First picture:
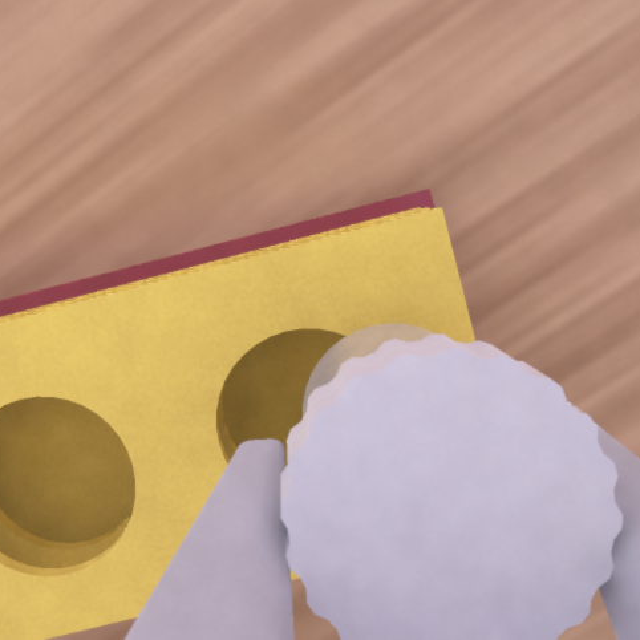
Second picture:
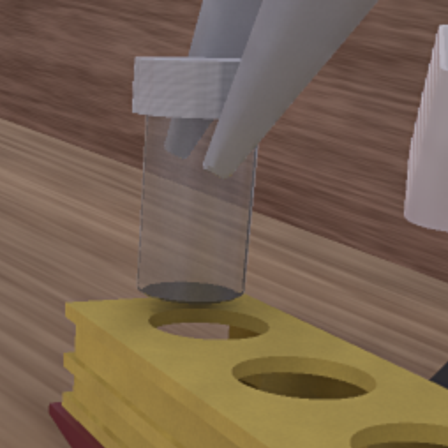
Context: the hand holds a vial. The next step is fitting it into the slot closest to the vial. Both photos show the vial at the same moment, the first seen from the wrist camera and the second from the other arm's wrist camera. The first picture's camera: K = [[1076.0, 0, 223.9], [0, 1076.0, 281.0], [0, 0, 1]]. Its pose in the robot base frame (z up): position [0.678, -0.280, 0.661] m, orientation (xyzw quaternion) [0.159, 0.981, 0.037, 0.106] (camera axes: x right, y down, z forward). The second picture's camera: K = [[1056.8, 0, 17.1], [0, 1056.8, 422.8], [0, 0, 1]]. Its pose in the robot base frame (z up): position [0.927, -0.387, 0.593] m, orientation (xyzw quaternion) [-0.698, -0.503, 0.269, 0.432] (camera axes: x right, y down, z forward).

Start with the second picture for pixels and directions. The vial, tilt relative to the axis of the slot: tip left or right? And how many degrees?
0 degrees
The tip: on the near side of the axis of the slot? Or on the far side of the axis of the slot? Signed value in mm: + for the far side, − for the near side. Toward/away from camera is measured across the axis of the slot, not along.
12.3
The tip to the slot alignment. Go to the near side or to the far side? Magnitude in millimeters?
Near side, 12.3 mm
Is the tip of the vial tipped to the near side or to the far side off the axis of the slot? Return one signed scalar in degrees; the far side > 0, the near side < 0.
0
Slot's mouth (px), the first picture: (308, 420)
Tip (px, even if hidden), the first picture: (391, 411)
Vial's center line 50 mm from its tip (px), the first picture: (437, 493)
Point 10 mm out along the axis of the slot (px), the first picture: (310, 433)
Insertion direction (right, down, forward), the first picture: [0.05, -0.07, 1.00]
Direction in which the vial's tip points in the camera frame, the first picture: [0.05, -0.07, 1.00]
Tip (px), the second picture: (189, 292)
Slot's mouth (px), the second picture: (208, 323)
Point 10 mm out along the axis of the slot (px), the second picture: (211, 285)
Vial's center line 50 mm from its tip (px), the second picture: (204, 97)
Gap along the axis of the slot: 5.0 mm
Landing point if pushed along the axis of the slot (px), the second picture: (188, 310)
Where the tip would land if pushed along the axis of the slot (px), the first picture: (388, 405)
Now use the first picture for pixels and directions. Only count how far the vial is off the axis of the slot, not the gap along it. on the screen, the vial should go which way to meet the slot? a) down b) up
a
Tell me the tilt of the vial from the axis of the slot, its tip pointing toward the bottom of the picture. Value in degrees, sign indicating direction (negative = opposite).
0
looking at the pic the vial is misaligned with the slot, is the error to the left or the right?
to the right
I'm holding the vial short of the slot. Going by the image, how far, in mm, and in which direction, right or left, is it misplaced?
13.1 mm, right
